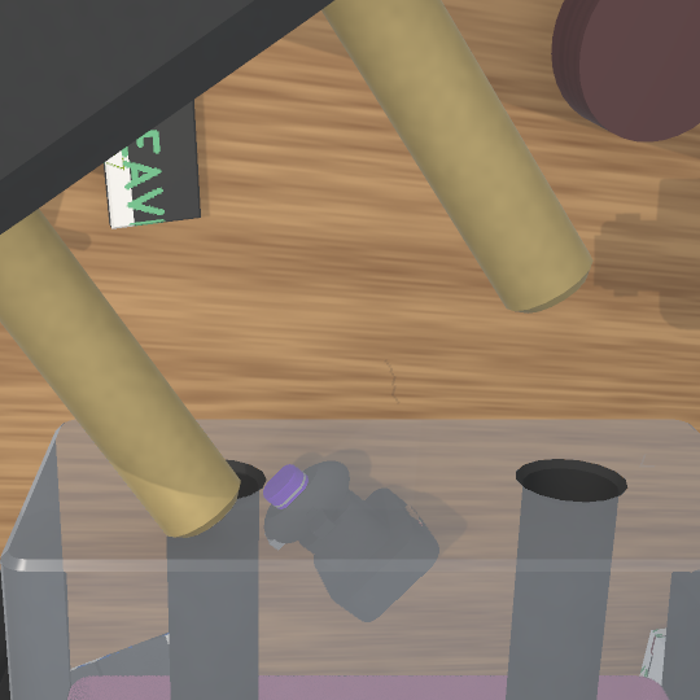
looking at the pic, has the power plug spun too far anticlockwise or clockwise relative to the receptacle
anticlockwise
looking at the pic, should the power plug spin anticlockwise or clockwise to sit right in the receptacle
clockwise
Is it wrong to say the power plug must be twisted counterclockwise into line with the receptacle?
Yes
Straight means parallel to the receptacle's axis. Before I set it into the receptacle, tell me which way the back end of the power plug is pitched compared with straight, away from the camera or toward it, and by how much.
Toward the camera by 6°
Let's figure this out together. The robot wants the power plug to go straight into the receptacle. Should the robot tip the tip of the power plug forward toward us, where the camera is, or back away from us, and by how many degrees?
Forward toward us, 6 degrees.
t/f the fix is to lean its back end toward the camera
false
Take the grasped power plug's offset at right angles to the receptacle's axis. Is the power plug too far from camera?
No
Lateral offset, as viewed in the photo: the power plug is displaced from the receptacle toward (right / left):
Left
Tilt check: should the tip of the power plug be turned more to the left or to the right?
left
